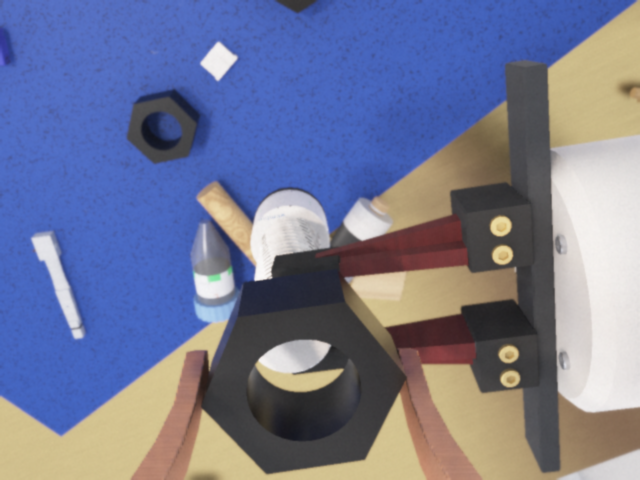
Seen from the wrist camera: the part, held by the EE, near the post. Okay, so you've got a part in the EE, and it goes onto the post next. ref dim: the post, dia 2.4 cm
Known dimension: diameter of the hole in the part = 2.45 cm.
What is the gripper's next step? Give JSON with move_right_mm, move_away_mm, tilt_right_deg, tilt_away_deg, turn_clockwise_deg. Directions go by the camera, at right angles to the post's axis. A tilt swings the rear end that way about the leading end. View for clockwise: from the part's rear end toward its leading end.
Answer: {"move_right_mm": -2.9, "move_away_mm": 5.7, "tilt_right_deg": -1, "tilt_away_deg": 2, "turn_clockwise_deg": 0}
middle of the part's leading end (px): (301, 347)
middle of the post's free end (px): (290, 337)
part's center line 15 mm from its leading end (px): (303, 379)
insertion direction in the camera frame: [-0.05, -0.33, 0.94]
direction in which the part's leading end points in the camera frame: [-0.06, -0.29, 0.96]
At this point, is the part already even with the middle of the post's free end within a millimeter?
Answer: no
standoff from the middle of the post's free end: 15.9 mm
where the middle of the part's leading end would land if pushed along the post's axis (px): (300, 318)
